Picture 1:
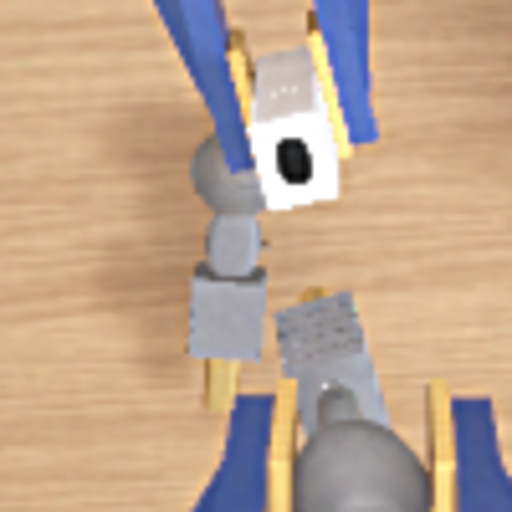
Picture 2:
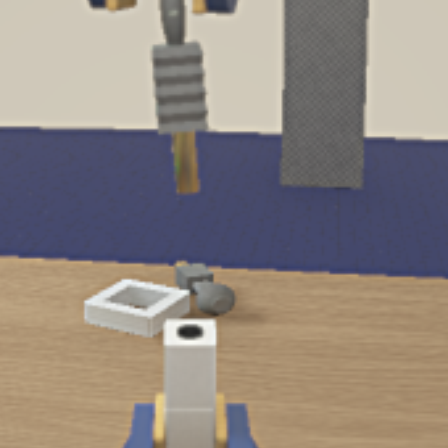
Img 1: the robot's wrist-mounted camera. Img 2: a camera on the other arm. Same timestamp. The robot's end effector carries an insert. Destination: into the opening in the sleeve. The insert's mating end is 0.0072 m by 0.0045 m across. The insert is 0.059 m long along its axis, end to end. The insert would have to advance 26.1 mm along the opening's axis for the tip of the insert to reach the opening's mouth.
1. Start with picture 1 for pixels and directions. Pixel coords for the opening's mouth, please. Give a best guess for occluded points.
(293, 161)
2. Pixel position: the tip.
(318, 309)
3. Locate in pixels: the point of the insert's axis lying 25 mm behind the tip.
(337, 395)
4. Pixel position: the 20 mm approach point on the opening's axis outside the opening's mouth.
(293, 210)
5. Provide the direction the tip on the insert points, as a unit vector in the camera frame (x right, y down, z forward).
[-0.14, -0.30, 0.94]
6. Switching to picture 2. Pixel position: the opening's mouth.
(190, 331)
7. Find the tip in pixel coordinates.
(187, 189)
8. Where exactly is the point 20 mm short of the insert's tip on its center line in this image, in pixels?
(179, 92)
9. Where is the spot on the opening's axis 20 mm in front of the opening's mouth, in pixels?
(190, 236)
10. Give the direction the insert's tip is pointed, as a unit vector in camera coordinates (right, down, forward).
[0.08, 0.96, 0.27]
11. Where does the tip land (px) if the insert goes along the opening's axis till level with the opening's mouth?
(188, 309)
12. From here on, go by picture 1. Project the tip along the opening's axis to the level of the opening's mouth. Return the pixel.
(316, 237)
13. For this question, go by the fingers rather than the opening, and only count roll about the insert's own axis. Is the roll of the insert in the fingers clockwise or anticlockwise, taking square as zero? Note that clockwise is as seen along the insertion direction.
Anticlockwise
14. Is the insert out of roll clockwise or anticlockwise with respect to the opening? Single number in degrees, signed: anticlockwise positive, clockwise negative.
2
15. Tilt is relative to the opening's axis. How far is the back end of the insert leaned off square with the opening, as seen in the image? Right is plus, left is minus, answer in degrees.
5°
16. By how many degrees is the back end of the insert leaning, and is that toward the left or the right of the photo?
5°, toward the right.
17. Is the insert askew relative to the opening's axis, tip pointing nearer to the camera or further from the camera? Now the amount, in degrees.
Nearer, 1 degree
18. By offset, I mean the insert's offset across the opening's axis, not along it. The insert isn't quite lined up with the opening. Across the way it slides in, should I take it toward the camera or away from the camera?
toward
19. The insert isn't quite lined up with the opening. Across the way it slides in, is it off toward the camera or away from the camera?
away
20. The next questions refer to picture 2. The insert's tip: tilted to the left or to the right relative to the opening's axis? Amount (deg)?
Right, 4 degrees
